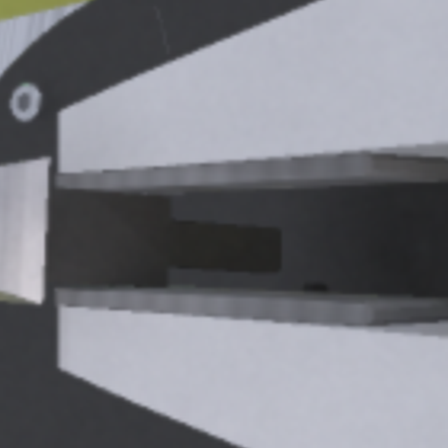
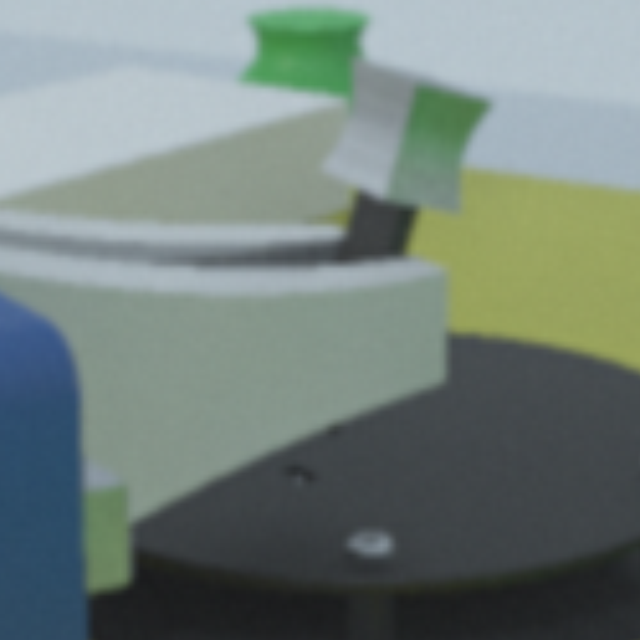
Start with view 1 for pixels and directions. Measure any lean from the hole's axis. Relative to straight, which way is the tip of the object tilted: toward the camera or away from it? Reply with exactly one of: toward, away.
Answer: toward
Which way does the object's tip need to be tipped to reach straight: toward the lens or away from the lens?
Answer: Away from the lens, by 17°.
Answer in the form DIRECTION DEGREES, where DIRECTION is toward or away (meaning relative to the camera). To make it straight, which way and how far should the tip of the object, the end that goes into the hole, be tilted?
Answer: away 17
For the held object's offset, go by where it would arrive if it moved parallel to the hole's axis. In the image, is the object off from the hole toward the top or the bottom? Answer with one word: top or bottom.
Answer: top
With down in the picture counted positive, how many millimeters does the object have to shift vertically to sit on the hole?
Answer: 6.3 mm
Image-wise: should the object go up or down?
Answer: Down
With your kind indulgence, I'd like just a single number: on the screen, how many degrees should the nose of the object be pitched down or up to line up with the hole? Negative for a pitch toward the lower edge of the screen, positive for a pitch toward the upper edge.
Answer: +5°
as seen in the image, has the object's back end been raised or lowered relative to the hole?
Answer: it's been raised.
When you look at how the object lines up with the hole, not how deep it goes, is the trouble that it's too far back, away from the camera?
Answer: No
